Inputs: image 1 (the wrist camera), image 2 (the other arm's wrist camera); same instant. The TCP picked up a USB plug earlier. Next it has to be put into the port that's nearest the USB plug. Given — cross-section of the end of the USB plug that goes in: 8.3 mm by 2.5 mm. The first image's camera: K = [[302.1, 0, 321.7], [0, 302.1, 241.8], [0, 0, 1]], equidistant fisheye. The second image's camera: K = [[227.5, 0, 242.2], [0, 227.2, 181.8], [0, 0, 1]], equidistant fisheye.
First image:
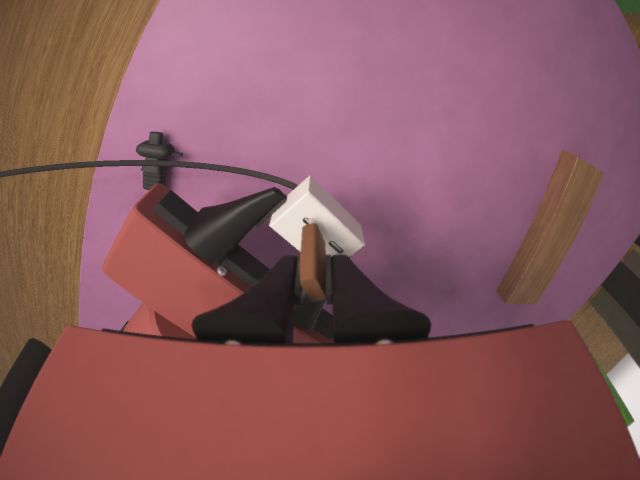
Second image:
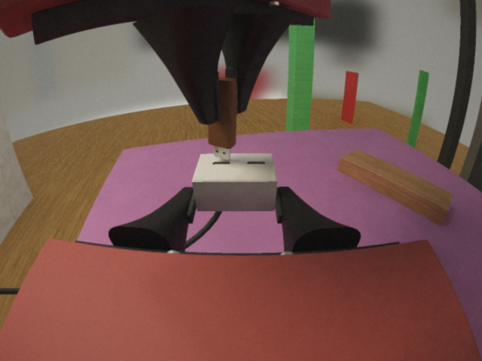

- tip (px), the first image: [314, 225]
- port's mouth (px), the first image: [310, 224]
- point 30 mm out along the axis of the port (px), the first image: [307, 270]
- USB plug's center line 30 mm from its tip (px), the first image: [313, 276]
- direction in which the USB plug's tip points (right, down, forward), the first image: [-0.01, -0.62, 0.79]
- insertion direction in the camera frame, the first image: [0.00, -0.57, 0.82]
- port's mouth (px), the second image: [221, 163]
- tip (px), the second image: [222, 157]
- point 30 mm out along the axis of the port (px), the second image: [217, 100]
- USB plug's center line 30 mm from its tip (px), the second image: [221, 94]
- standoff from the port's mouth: 2 mm
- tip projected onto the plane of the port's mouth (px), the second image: [222, 161]
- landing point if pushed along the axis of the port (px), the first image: [314, 222]
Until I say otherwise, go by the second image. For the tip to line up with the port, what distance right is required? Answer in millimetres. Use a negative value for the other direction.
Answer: 0
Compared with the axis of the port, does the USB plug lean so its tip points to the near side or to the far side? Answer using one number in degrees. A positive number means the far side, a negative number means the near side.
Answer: 2
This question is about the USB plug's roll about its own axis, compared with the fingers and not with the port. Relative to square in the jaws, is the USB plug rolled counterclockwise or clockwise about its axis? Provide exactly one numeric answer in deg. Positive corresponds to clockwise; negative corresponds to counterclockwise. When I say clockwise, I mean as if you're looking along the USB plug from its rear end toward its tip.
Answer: -18
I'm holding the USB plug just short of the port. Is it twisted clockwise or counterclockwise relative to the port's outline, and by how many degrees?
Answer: Clockwise, 23 degrees.
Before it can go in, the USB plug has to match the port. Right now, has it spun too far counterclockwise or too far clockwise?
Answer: clockwise
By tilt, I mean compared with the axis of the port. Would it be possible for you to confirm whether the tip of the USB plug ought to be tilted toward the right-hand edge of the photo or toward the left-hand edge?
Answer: It ought to be tilted toward the right-hand edge.
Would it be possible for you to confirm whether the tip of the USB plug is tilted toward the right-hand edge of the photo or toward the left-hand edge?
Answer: It is tilted toward the left-hand edge.
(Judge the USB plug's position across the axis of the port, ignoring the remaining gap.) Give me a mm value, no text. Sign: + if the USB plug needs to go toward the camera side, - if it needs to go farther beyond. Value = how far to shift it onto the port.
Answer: 2
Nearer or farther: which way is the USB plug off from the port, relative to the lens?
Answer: Farther
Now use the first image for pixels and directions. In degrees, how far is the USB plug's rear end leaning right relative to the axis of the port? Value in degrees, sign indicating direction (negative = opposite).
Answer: 1
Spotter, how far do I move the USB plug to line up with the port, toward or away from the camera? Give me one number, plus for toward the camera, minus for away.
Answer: -1 mm
